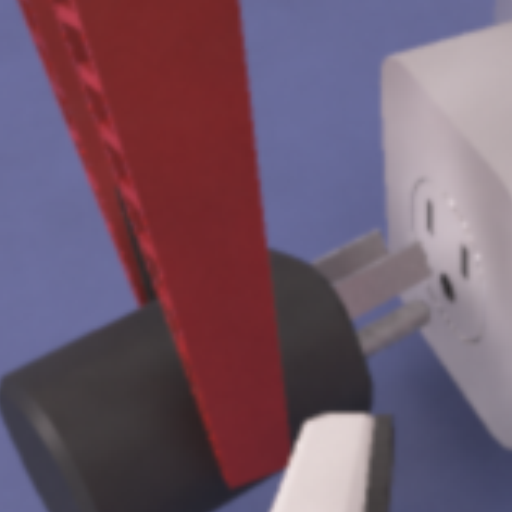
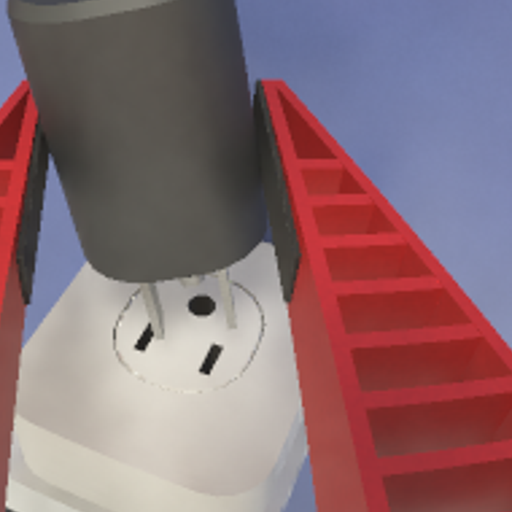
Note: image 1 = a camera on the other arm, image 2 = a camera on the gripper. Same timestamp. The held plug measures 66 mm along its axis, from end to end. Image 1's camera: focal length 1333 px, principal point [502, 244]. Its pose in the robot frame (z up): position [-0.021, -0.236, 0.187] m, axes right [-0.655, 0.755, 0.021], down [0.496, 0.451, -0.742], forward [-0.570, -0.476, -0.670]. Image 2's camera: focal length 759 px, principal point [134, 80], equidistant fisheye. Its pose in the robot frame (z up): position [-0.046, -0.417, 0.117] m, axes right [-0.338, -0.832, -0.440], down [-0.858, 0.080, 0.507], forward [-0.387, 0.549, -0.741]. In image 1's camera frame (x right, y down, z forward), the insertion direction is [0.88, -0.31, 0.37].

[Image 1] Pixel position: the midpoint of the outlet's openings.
[447, 262]

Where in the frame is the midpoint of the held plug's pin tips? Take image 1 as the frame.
[414, 278]

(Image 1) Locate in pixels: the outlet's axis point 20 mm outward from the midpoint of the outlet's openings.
[336, 301]

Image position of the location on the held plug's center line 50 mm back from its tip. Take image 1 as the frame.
[144, 425]

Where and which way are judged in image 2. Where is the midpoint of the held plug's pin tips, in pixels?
[194, 302]

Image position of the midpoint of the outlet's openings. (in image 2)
[189, 327]

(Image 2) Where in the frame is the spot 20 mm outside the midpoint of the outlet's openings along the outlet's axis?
[192, 254]

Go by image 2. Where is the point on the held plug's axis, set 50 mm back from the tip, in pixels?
[137, 59]

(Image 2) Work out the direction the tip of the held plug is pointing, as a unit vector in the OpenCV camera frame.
[0.21, 0.86, 0.47]

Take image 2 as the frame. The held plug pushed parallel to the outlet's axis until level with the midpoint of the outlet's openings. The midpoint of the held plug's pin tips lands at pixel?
[193, 323]

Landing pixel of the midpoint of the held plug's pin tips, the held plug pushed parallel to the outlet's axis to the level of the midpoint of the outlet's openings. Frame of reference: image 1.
[446, 267]

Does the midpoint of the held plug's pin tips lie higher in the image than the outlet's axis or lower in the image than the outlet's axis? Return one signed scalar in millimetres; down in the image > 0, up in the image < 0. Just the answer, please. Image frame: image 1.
1

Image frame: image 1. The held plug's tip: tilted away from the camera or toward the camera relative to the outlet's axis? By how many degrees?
Away, 8°

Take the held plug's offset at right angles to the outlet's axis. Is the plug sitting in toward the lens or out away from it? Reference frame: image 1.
out

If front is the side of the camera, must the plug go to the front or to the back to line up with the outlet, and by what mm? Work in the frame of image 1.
To the front, 1 mm.

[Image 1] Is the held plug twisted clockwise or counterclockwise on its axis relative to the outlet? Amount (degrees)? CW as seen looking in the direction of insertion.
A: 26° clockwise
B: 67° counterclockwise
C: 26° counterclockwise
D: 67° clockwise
C

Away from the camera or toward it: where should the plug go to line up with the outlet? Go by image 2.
Toward it
